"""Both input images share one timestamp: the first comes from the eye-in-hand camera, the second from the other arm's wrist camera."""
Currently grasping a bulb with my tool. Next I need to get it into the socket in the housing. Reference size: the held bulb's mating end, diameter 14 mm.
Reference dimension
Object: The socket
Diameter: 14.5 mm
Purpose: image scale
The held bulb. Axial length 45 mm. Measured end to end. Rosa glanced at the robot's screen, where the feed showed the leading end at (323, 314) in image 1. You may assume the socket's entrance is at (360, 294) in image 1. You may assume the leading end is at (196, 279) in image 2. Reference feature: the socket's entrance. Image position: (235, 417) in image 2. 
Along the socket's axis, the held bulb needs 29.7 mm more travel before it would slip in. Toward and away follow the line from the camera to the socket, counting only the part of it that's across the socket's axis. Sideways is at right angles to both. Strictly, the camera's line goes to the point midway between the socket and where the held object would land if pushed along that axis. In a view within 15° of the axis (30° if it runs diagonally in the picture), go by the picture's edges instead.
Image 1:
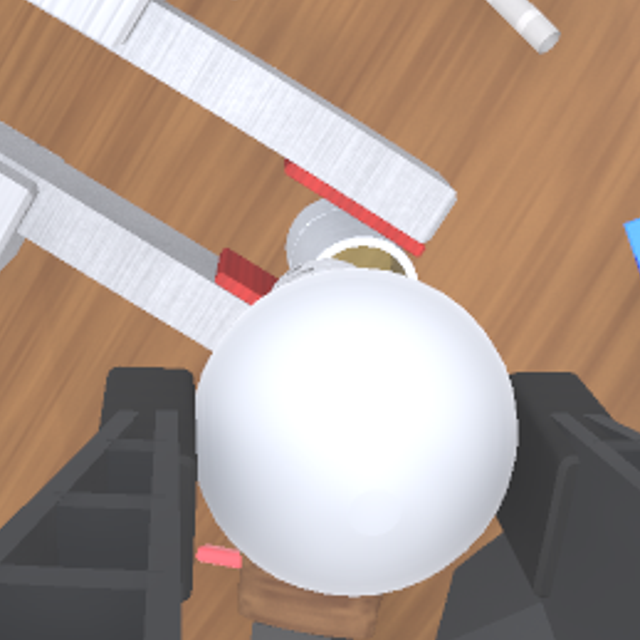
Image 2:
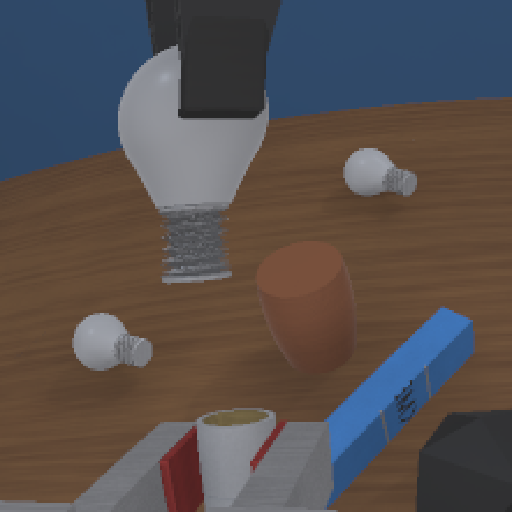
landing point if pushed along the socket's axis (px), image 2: (206, 432)
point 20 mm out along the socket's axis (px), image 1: (386, 347)
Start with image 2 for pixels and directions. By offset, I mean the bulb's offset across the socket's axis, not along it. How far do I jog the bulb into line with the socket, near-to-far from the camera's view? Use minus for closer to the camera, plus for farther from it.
+11.0 mm
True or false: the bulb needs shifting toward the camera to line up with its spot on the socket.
False
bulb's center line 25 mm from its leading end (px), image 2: (193, 147)
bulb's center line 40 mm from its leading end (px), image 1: (366, 481)
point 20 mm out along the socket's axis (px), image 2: (229, 323)
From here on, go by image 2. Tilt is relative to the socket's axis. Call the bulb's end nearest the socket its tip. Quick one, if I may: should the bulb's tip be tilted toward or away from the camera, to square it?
Toward
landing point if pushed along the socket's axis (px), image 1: (295, 239)
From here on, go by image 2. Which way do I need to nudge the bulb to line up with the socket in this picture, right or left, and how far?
Right, 6.2 mm
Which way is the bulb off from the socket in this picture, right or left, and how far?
Left, 6.2 mm
